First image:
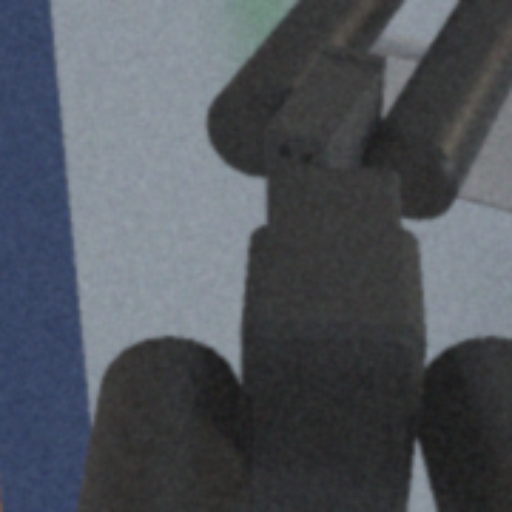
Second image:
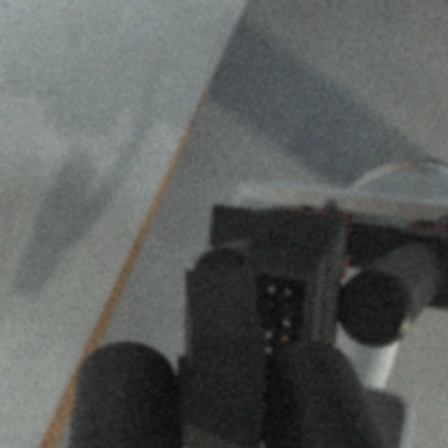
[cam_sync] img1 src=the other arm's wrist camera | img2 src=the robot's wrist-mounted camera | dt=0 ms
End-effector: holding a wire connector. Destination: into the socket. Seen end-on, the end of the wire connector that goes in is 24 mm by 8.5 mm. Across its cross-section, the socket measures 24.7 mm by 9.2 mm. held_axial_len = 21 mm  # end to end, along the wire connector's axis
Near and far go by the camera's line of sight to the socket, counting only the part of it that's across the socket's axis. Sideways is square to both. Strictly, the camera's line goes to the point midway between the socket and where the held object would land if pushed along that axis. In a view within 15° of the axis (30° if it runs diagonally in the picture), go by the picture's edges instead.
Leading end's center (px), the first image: [295, 210]
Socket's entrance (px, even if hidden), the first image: [330, 273]
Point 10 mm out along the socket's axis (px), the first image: [330, 213]
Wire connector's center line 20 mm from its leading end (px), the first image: [349, 128]
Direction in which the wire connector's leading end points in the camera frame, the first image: [-0.43, 0.56, -0.71]
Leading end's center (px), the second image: [213, 342]
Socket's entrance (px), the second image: [275, 340]
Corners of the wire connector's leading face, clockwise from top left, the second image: [185, 268], [244, 268], [239, 411], [183, 411]
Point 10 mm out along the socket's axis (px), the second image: [262, 368]
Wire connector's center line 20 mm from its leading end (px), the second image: [226, 422]
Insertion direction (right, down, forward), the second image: [0.38, -0.35, 0.86]
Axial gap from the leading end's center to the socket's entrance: 24.8 mm
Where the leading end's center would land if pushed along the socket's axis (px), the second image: [253, 275]
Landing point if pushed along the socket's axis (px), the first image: [288, 349]
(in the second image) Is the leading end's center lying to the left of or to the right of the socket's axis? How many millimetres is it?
Left, 8.5 mm
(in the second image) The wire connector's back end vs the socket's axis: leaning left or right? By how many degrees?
Right, 19.5°
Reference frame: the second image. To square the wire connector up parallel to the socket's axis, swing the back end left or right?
Left
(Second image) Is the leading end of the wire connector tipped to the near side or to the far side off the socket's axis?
Far side
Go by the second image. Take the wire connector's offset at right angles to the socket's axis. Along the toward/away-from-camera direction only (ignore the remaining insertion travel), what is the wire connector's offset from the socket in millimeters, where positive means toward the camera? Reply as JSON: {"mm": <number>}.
{"mm": 9.5}
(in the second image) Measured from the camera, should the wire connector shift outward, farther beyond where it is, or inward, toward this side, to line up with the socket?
Outward
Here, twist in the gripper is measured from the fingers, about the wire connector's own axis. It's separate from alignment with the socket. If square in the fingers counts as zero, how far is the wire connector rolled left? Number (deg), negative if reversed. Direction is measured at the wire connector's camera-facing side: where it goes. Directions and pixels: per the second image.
0.0
